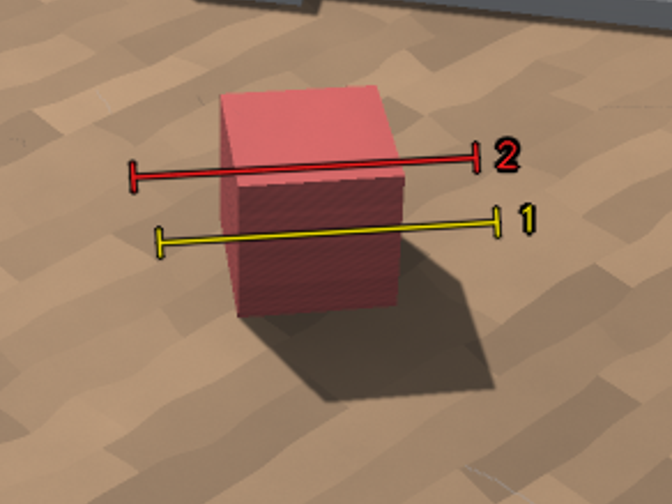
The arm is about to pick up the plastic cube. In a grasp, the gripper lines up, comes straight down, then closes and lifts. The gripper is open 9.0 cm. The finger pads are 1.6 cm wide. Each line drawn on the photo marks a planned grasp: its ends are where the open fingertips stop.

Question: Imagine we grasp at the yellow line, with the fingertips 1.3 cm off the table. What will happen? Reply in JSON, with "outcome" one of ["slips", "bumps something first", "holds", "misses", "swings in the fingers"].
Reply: {"outcome": "holds"}
